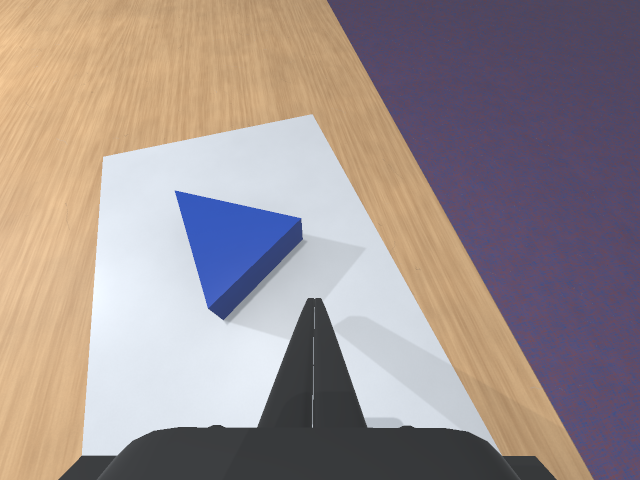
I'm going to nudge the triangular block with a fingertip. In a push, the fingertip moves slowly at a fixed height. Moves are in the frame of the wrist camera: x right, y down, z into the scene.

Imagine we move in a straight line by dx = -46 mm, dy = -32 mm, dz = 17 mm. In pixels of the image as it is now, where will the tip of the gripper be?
[246, 253]

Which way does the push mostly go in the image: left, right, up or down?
left

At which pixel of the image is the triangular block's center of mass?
[233, 244]

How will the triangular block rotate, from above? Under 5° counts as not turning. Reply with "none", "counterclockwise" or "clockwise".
none
